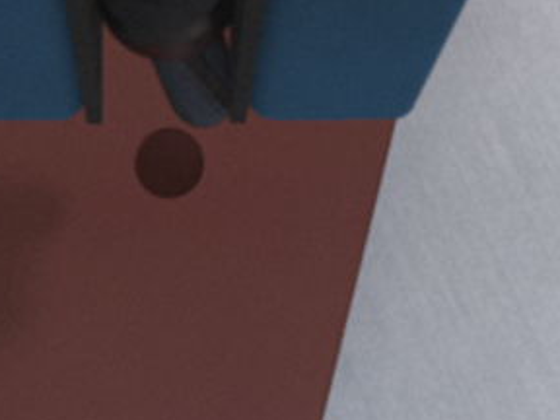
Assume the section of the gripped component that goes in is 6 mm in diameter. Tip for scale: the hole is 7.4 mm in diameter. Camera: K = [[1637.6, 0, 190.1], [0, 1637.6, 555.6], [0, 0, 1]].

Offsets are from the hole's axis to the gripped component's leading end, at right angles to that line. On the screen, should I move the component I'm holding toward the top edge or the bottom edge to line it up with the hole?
bottom
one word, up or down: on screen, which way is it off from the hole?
up
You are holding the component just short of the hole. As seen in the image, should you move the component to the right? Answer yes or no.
No
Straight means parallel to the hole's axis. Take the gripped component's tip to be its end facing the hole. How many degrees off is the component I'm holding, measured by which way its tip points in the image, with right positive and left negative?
2°
